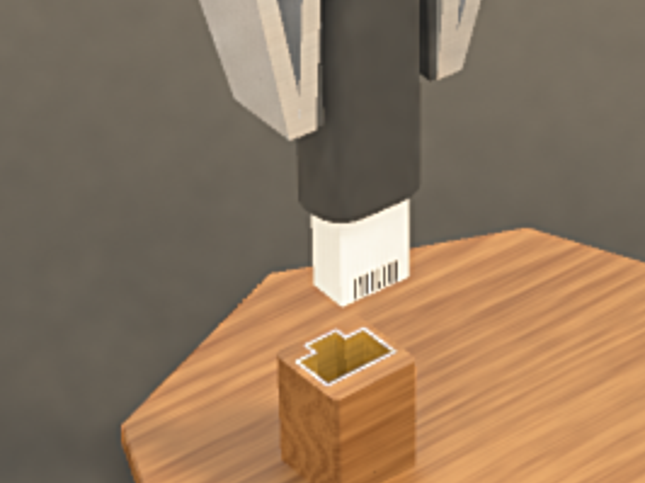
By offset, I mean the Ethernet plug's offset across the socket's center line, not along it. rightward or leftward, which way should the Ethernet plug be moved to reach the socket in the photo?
leftward
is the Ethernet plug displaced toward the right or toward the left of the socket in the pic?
toward the right
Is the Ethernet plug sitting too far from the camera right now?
No
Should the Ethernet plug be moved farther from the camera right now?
Yes
